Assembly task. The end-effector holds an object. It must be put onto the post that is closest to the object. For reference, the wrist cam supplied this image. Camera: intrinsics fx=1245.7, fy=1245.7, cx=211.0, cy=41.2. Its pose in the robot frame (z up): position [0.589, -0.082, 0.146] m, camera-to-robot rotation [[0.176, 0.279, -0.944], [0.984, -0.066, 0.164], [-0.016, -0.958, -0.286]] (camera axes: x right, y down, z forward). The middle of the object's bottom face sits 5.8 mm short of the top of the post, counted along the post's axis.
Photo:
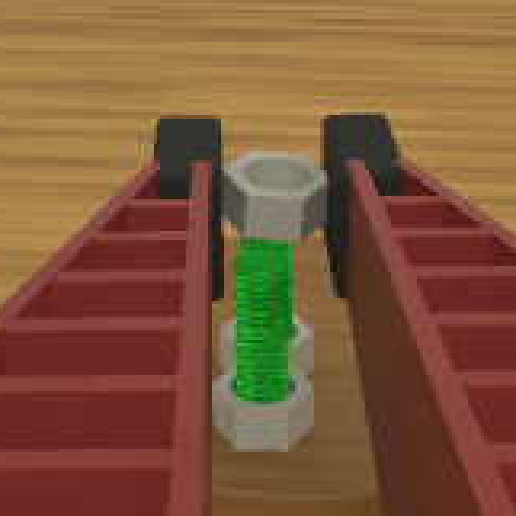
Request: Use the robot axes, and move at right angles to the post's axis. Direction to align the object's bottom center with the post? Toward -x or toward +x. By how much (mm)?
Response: 2 mm -x

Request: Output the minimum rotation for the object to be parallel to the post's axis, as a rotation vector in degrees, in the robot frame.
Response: [3, -6, 0]

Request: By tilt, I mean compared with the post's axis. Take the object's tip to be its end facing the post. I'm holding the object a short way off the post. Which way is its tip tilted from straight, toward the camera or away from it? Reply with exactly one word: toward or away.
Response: away

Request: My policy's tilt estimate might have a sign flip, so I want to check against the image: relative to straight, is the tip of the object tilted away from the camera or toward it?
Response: The tip is tilted away from the camera.

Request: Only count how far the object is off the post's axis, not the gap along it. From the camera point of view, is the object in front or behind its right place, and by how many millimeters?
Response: In front, 2 mm

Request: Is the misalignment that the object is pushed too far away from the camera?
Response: No

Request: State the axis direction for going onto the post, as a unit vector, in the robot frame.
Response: [0.00, 0.00, -1.00]

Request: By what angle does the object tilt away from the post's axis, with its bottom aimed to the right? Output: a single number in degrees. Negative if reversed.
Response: -4

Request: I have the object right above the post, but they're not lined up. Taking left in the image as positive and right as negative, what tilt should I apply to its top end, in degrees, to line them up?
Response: 4°
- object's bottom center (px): (273, 218)
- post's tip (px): (262, 260)
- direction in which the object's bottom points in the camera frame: [-0.06, 0.93, 0.37]
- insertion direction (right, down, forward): [0.02, 0.96, 0.29]
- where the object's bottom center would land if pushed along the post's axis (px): (273, 270)
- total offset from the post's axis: 2 mm
